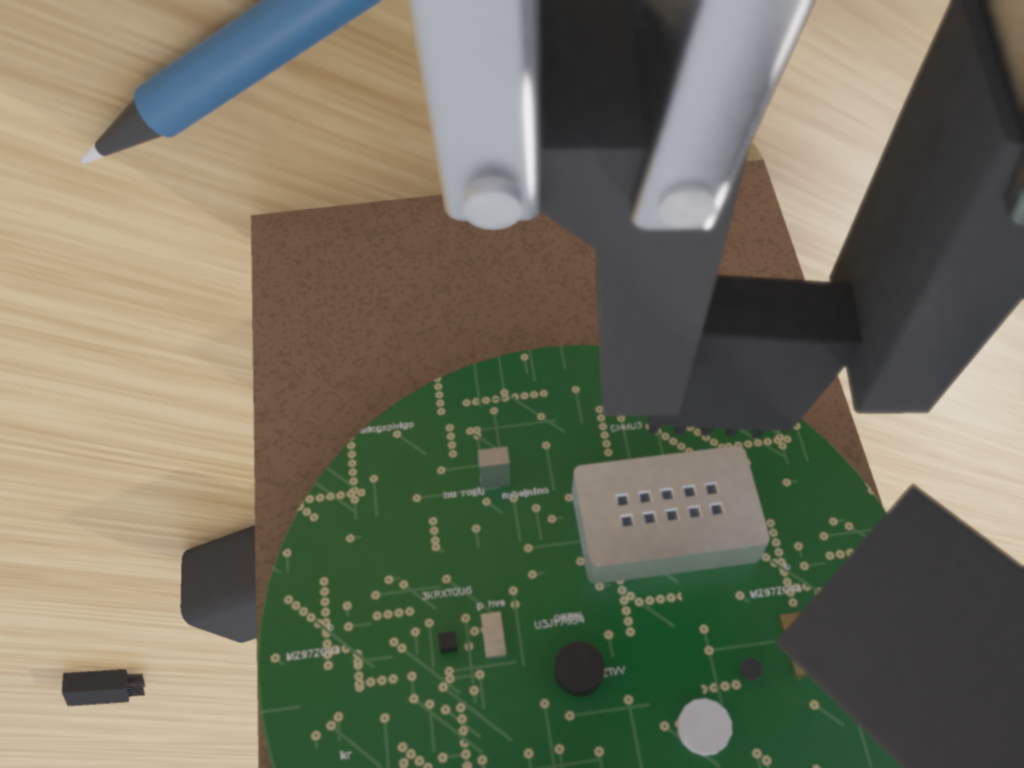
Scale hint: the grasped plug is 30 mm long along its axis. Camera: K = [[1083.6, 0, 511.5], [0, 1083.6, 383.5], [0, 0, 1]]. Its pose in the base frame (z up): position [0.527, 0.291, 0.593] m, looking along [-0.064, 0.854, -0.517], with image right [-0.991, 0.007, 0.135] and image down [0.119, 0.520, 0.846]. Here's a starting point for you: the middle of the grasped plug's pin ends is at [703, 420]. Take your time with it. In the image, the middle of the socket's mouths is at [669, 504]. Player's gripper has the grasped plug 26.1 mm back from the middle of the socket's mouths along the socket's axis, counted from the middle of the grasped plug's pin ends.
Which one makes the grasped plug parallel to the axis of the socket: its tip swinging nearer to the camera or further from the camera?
nearer
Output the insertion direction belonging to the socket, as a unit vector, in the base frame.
[0.00, 1.00, 0.00]
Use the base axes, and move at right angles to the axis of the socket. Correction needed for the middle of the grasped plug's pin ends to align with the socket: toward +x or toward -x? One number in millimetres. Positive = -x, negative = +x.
-1.4
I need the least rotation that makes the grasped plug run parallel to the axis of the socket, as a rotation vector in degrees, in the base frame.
[6, 0, 6]
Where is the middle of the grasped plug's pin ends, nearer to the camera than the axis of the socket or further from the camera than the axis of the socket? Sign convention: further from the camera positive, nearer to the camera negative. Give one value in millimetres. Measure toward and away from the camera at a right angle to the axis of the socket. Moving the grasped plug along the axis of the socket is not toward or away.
0.5
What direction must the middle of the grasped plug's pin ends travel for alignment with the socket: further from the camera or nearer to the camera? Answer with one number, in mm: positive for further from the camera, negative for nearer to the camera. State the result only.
-0.5
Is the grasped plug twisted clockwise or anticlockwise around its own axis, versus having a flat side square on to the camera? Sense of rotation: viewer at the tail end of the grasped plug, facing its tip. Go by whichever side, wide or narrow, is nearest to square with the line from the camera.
anticlockwise
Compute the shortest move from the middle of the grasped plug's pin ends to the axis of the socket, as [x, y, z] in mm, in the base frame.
[1.4, 0.0, -0.1]
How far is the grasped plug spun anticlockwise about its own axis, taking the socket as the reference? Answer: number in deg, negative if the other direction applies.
-7.4
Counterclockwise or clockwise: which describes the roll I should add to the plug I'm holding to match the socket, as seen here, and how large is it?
Counterclockwise, 7.4°.
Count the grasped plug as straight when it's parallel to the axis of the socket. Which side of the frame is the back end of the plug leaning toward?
Right
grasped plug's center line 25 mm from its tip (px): [762, 329]
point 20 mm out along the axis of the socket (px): [686, 442]
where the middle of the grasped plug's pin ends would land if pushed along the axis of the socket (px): [678, 503]
